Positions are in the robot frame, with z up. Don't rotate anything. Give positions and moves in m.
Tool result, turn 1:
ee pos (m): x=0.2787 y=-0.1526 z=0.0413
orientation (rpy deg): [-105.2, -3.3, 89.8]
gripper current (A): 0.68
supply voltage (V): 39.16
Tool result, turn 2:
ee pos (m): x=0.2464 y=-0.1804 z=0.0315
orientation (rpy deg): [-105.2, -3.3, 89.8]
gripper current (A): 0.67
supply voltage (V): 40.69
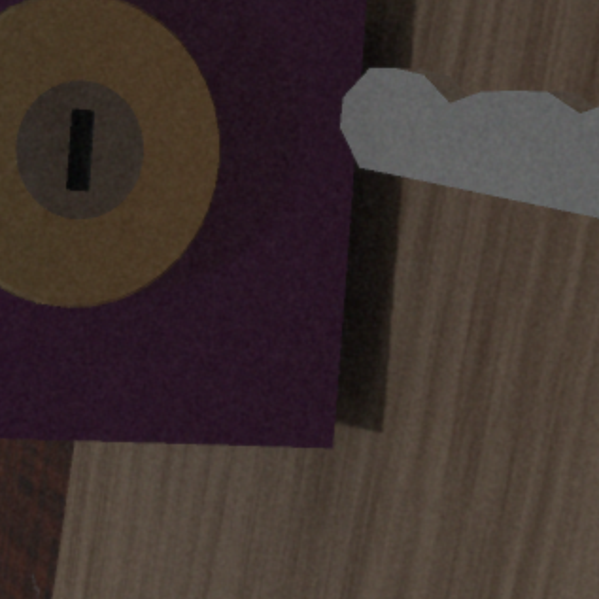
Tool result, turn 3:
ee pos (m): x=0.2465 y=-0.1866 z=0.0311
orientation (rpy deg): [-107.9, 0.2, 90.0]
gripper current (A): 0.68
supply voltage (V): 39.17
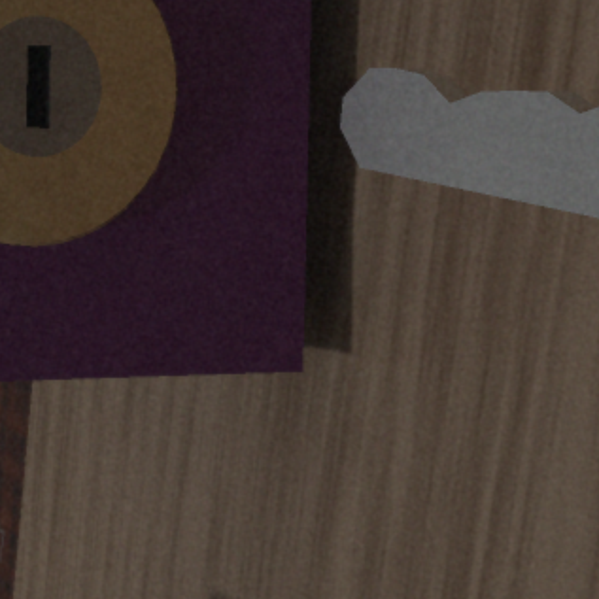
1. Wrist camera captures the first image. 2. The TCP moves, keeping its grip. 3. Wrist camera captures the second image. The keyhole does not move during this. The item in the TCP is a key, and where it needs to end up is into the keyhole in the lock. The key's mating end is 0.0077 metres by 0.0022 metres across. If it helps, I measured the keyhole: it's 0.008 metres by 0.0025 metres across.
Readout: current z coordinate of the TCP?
0.0311

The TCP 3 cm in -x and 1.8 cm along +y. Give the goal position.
x=0.2165 y=-0.1686 z=0.0311

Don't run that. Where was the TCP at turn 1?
x=0.2787 y=-0.1526 z=0.0413
